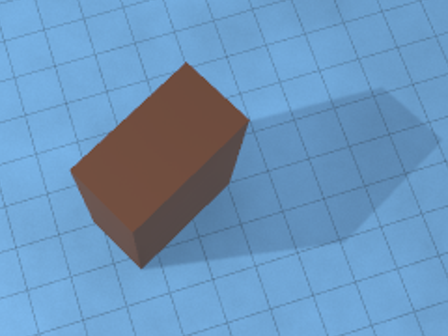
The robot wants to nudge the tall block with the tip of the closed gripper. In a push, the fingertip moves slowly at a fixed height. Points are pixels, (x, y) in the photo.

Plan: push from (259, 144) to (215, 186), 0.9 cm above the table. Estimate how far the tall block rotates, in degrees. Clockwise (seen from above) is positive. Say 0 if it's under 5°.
15
